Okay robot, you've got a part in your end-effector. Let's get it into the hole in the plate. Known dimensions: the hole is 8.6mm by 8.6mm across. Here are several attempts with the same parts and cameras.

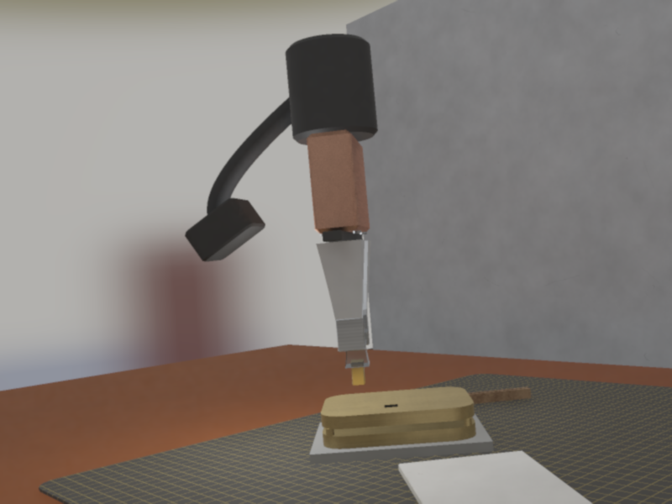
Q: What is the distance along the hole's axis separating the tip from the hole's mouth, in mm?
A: 11.9

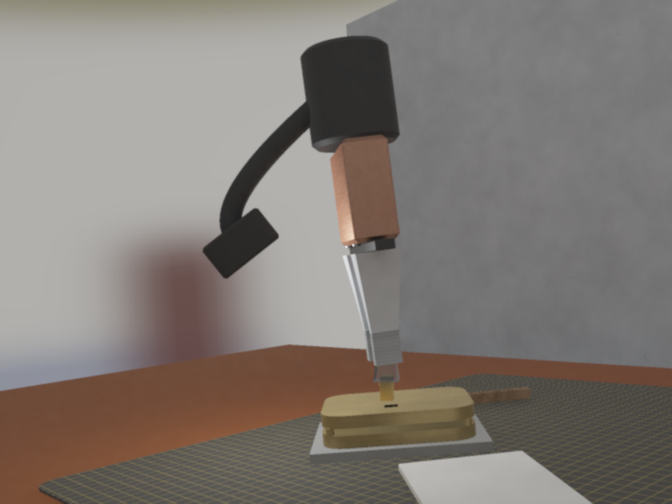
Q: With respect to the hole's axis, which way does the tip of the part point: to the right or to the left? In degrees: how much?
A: 3° left
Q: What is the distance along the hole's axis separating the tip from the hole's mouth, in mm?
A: 3.9

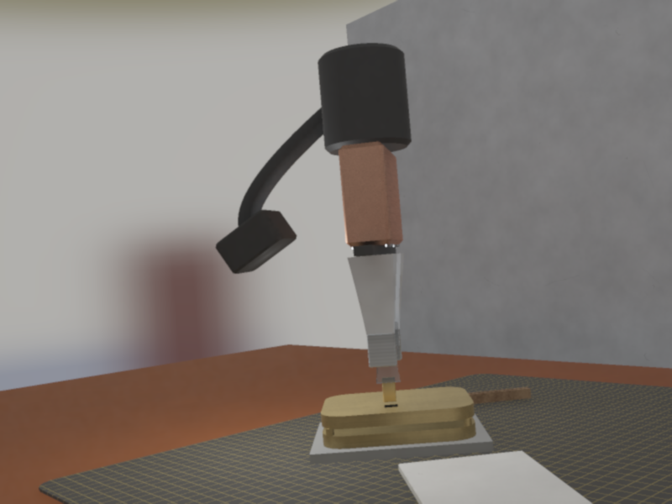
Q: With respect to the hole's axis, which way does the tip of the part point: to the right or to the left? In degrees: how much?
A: 0°
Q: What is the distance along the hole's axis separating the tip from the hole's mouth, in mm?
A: 1.8

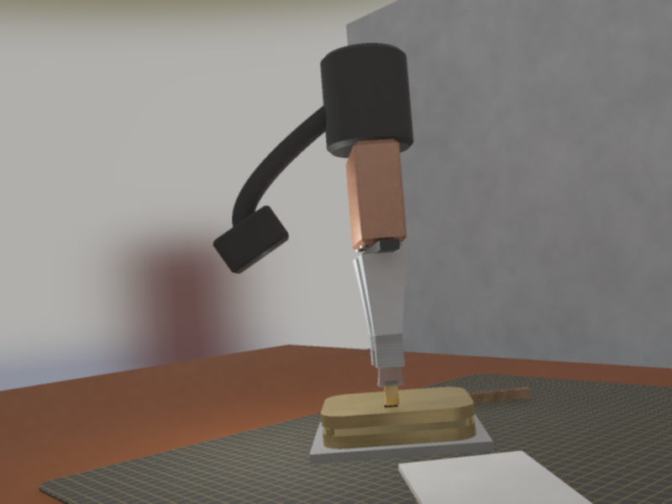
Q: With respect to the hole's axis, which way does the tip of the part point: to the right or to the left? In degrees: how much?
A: 0°
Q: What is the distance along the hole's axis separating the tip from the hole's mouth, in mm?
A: 1.1

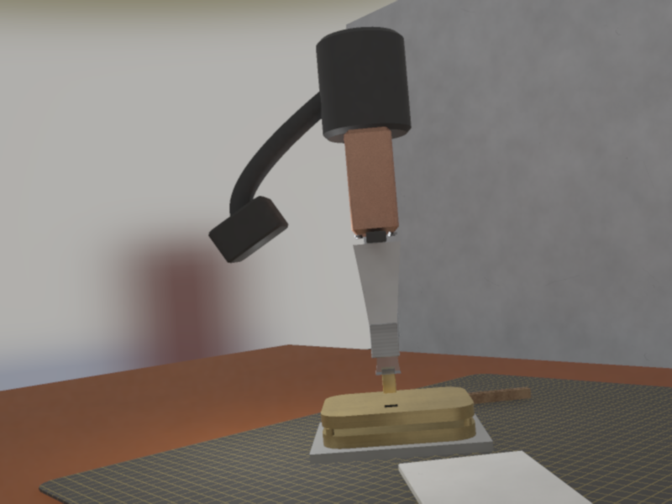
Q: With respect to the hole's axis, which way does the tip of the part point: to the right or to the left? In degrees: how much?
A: 0°
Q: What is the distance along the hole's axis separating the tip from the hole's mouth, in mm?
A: 8.7

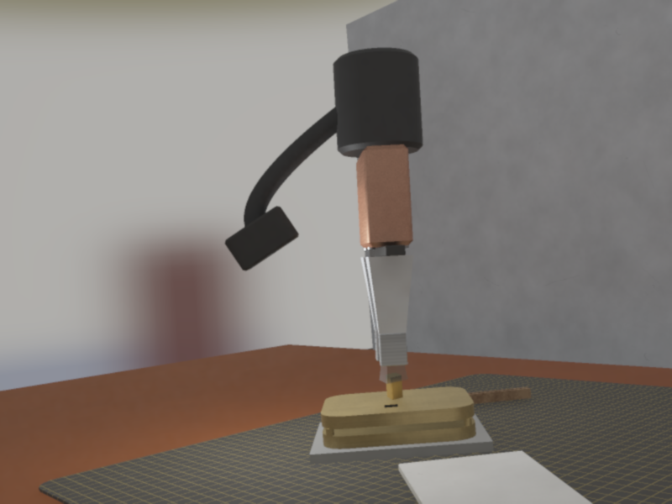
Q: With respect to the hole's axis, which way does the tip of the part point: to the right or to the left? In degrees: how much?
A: 0°
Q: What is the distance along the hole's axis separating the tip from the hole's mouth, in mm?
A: 0.9

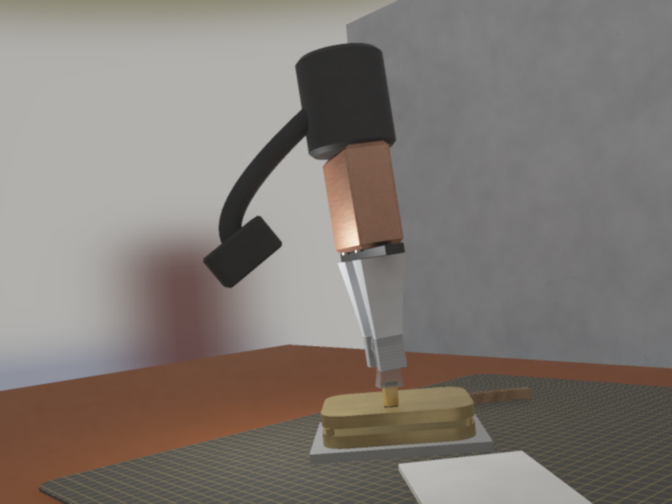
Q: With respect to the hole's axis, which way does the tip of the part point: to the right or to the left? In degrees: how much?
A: 1° left
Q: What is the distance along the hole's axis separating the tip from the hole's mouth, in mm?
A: 0.3

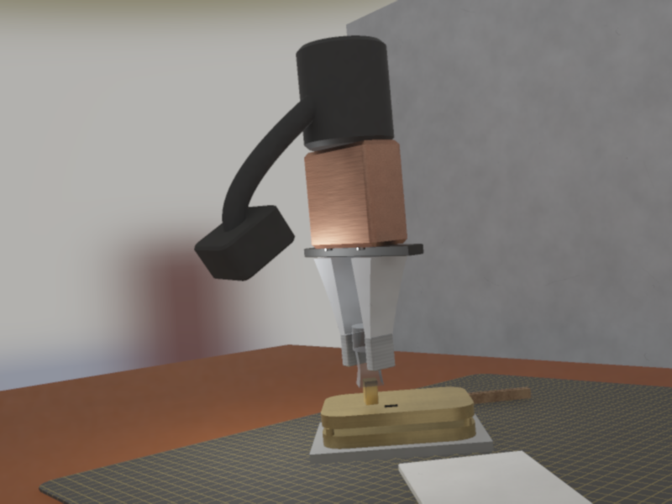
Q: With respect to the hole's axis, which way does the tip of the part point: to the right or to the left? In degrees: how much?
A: 1° left
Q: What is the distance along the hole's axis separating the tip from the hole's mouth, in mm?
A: 2.4
